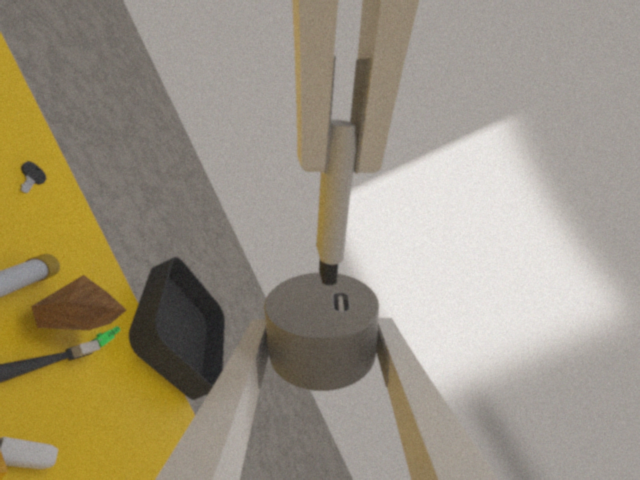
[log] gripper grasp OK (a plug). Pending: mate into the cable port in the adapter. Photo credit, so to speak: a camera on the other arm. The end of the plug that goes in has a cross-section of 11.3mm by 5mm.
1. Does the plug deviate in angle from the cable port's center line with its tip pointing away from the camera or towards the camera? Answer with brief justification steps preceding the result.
If it were straight, the plug would be seen about 59° from end-on
It's seen about 57° from end-on
Its tail end leans 59 - 57 = 2° towards the camera, so its tip points away from the camera
So: Away

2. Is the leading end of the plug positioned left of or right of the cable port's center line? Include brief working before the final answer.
Tip at (327, 276), cable port at (341, 301)
Gap along the axis ≈ 13.6 mm
Pushed straight in, it lands at (327, 308)
Its miss has a component of 13.5 px left
Scale that way ≈ 2.7 px/mm
Offset = 13.5 / 2.7 = 5.0 mm
So: Left

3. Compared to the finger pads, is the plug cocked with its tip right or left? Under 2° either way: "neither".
neither

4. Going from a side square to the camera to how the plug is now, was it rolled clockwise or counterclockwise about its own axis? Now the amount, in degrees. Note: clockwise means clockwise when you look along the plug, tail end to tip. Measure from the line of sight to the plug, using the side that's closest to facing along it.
Counterclockwise, 13°

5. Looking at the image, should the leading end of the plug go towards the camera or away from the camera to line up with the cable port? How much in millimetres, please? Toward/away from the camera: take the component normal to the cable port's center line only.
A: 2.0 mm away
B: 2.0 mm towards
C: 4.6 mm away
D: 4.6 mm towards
C

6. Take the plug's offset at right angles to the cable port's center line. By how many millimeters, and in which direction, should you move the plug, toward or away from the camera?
4.6 mm away from the camera

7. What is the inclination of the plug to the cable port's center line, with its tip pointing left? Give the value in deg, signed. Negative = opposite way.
+5

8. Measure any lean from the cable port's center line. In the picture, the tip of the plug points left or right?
left
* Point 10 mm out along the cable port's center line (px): (341, 278)
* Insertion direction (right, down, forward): [0.02, 0.91, 0.42]
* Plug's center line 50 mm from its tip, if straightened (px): (325, 124)
